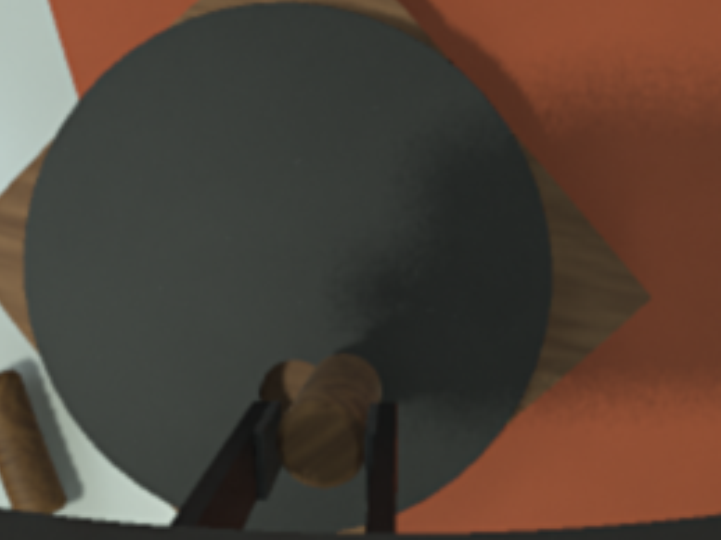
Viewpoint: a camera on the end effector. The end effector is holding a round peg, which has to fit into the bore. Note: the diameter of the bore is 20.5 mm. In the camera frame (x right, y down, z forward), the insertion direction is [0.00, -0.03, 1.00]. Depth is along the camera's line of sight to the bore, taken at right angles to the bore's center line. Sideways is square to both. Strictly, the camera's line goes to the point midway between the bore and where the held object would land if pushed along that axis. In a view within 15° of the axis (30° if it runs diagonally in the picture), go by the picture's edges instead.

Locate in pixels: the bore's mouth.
[295, 395]
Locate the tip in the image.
[345, 387]
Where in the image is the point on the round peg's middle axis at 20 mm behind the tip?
[336, 408]
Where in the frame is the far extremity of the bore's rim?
[282, 427]
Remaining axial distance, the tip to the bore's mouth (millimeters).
Hard to tell at this size: probably 2 to 25 mm. A closer look would help.
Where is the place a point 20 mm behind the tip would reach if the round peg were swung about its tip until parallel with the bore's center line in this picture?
[338, 409]
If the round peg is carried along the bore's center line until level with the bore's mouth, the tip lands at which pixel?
[346, 382]
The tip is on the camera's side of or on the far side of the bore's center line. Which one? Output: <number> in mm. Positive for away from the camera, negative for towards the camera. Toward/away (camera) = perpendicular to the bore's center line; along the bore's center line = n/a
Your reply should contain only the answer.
-9
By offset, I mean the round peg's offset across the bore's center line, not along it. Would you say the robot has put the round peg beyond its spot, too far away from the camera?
No
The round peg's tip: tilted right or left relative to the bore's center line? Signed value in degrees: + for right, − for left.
1.4
